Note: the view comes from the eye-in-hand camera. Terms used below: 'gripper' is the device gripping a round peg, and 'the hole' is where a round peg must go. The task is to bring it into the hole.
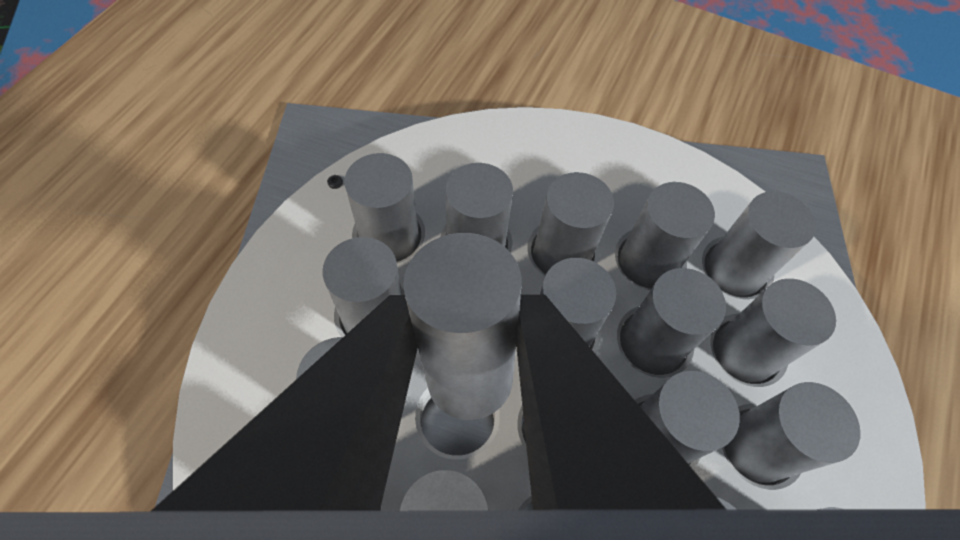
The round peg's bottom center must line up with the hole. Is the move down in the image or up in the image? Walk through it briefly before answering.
Bottom at (470, 378), hole at (457, 415)
Gap along the axis ≈ 40.1 mm
Pushed straight in, it lands at (466, 418)
Its miss has a component of 2.4 px down in the image
Scale that way ≈ 3.31 px/mm
Offset = 2.4 / 3.31 = 0.7 mm
Final answer: Up
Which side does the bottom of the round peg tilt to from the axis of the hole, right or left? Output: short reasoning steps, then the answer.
Bottom at (470, 378)
30 mm back along its center line: (465, 319)
If it were straight, that would be at (473, 330)
The difference has a component of 8.2 px left
At about 5.13 px/mm, that's 8.2 / 5.13 = 1.6 mm
Its top leans asin(1.6 / 30) = 3° that way, so its bottom points right
Final answer: Right
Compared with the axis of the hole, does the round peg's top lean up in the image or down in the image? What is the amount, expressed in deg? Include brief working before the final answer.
Bottom at (470, 378)
30 mm back along its center line: (465, 319)
If it were straight, that would be at (473, 330)
The difference has a component of 11.8 px up in the image
At about 4.75 px/mm, that's 11.8 / 4.75 = 2.5 mm
Its top leans asin(2.5 / 30) = 5° that way, so its bottom points down in the image
Final answer: Up, 5°
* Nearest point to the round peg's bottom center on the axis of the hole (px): (458, 374)
